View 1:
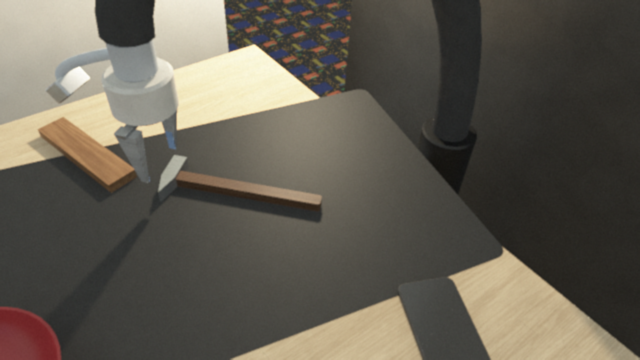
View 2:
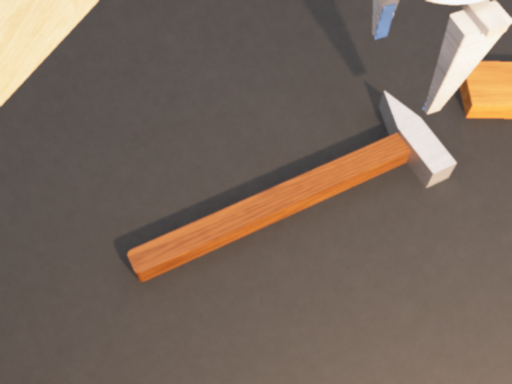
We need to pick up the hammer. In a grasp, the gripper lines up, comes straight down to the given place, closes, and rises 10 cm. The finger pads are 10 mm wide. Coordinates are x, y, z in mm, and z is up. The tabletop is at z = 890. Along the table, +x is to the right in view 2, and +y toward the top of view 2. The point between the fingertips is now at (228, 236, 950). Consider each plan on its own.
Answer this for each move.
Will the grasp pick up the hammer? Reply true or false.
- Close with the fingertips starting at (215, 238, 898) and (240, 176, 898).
true
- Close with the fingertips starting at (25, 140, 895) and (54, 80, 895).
false
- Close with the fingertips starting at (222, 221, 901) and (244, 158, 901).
true
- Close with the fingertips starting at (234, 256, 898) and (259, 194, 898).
false
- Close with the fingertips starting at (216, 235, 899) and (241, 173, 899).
true
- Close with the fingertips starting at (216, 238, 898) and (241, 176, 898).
true
